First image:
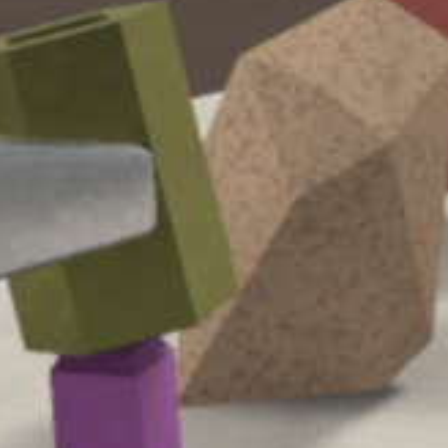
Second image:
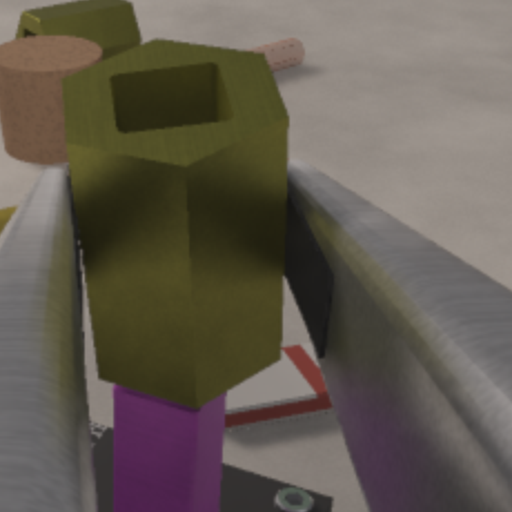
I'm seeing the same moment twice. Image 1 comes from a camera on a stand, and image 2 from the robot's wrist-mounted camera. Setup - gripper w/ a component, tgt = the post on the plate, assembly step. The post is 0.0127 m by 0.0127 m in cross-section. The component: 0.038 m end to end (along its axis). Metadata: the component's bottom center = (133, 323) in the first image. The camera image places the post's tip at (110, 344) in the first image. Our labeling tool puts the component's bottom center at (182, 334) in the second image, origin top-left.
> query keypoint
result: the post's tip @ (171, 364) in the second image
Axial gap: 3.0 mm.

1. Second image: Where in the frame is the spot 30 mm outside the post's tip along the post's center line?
(178, 167)
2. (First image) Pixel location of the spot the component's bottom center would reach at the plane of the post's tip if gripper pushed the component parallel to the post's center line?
(135, 345)
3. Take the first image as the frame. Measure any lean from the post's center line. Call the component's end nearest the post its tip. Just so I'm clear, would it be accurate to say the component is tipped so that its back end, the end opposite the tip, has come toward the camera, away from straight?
No
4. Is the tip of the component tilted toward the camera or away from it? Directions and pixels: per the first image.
toward
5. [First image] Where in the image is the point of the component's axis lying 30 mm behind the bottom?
(74, 94)
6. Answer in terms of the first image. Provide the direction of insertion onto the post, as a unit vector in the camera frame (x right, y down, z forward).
[0.07, 0.99, 0.15]
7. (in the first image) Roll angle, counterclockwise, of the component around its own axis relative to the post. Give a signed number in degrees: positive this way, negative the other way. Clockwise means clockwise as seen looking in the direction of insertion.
30
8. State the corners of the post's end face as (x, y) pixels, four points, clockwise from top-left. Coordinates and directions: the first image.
(56, 354), (91, 329), (164, 334), (131, 359)
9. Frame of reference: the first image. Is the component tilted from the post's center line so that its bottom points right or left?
right
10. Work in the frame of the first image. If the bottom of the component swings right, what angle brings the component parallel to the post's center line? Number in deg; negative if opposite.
-10
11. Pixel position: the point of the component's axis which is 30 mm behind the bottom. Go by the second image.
(172, 156)
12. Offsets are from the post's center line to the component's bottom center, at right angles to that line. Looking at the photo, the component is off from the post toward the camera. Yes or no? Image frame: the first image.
Yes
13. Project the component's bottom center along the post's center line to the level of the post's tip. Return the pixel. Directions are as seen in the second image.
(182, 351)
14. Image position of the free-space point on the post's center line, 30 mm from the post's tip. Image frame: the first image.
(94, 113)
